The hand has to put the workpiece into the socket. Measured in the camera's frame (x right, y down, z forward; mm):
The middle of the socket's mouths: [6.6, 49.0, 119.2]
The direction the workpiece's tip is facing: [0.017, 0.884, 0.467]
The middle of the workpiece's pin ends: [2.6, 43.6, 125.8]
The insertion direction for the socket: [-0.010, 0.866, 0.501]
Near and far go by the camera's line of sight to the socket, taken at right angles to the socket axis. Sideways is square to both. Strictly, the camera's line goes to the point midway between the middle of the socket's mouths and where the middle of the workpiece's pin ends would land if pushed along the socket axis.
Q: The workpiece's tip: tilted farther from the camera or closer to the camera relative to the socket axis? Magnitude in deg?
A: Closer, 2 degrees

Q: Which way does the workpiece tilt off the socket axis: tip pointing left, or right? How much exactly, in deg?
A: Right, 2 degrees

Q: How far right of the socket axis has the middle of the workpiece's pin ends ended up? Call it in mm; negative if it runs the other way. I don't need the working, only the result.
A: -4.5

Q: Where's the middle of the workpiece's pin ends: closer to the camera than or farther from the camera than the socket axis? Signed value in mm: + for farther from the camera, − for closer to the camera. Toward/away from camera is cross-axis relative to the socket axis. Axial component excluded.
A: 8.1
